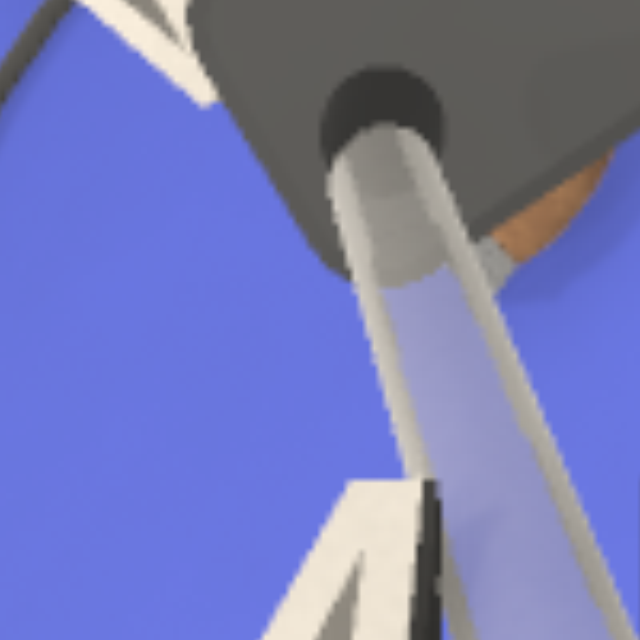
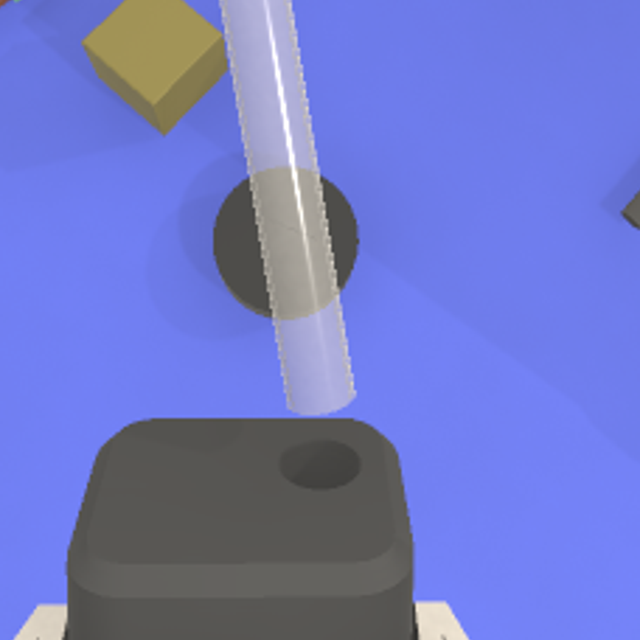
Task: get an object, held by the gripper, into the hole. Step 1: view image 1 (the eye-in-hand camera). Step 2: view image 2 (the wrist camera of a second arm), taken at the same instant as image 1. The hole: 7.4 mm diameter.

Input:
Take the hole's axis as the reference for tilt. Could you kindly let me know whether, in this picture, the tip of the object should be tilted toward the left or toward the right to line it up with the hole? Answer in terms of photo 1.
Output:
The tip should be tilted toward the right.
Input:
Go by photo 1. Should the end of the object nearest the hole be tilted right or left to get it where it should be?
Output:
right
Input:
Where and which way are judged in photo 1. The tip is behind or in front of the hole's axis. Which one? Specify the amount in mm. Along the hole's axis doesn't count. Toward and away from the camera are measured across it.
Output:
0.9 mm behind
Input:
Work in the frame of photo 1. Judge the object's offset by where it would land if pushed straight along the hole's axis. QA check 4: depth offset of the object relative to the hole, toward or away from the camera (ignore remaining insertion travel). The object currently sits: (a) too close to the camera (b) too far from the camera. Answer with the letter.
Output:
b
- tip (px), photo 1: (383, 180)
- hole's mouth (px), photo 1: (382, 131)
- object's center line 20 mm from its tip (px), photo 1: (429, 313)
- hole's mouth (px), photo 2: (319, 463)
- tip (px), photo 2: (321, 398)
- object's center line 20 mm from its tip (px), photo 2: (284, 178)
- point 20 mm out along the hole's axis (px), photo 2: (323, 249)
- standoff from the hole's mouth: 5.4 mm
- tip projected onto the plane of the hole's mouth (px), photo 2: (320, 454)
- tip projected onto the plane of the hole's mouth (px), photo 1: (393, 150)
